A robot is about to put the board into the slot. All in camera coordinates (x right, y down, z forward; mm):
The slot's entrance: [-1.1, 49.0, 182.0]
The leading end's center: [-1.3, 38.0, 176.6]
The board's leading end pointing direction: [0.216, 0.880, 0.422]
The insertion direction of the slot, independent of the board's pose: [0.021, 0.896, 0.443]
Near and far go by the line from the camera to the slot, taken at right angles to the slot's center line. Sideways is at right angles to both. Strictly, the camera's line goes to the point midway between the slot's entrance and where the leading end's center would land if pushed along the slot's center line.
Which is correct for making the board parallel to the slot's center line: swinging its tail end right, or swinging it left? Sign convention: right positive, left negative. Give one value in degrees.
11
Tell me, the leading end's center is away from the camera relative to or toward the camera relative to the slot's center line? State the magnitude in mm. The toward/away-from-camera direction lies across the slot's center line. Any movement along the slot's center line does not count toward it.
0.0 mm
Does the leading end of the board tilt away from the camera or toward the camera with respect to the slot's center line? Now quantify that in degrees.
Toward, 1°
